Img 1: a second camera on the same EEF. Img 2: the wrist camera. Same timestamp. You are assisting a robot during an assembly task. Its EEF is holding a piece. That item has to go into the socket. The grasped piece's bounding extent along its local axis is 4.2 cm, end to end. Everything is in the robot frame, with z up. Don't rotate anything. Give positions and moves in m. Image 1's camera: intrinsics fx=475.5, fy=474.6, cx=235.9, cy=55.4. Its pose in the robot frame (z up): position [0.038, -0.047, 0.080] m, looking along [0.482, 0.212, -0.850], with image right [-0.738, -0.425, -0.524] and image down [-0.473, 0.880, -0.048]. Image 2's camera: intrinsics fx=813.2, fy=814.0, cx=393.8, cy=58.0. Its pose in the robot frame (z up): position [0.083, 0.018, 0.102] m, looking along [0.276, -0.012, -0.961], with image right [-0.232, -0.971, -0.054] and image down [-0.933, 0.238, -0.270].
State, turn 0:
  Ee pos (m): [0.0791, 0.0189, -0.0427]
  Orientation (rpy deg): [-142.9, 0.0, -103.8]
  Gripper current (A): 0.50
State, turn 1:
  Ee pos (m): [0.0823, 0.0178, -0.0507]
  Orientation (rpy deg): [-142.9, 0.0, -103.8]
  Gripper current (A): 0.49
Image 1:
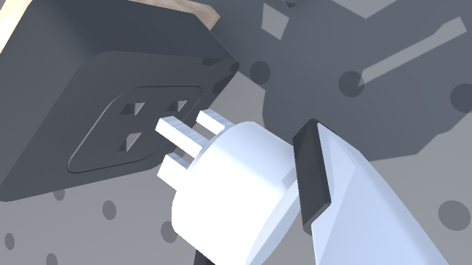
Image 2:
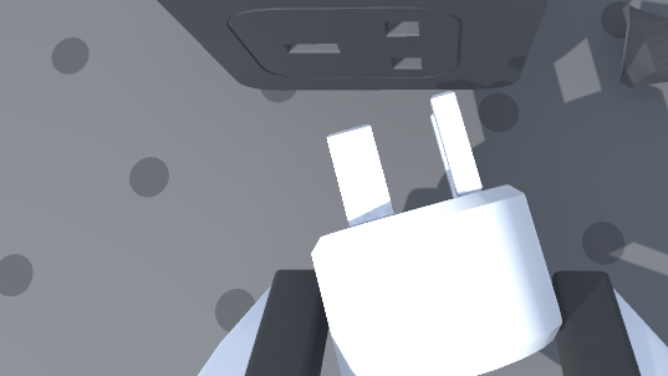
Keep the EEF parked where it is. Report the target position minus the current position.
[0.0000, 0.0000, 0.0000]
